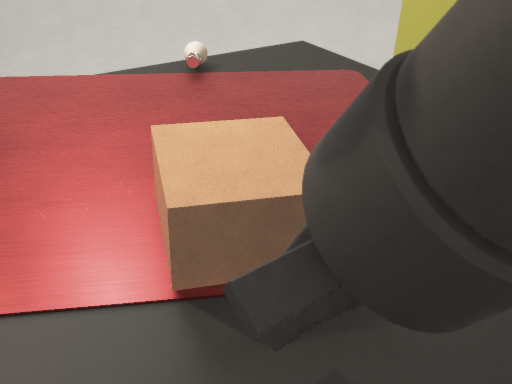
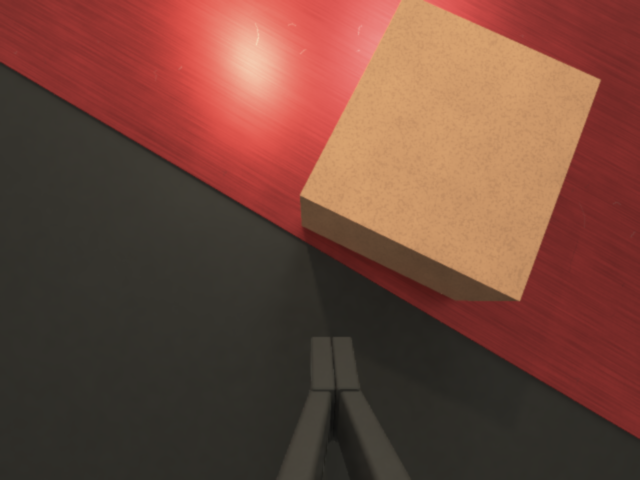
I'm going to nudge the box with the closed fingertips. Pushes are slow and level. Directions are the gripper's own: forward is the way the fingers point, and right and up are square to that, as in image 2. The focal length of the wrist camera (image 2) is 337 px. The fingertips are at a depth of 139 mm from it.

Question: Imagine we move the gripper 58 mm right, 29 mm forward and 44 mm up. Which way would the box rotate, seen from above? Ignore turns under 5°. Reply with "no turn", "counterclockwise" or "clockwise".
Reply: counterclockwise

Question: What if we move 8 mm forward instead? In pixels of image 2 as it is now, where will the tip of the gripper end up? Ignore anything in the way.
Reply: (328, 347)

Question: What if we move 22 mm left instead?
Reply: (276, 362)

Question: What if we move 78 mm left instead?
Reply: (136, 362)

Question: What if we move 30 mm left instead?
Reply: (255, 362)

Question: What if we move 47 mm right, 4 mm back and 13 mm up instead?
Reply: (452, 343)
